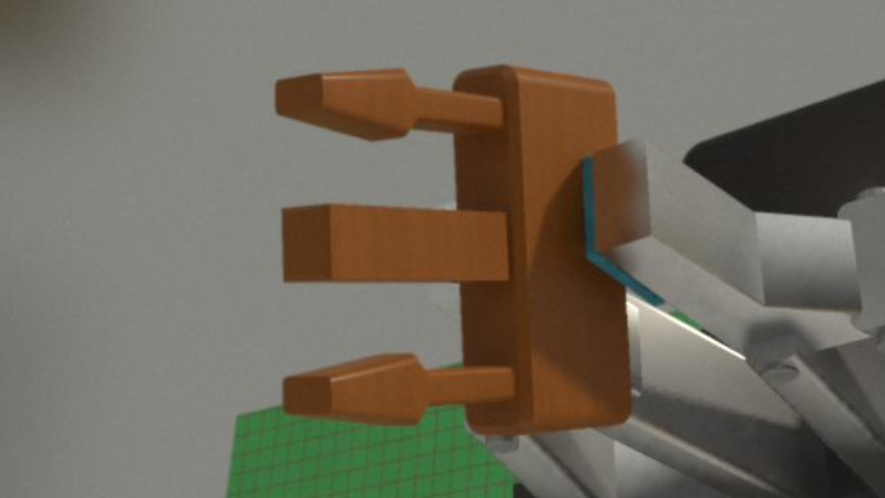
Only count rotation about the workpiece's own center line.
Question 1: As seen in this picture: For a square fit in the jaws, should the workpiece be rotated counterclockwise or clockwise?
counterclockwise
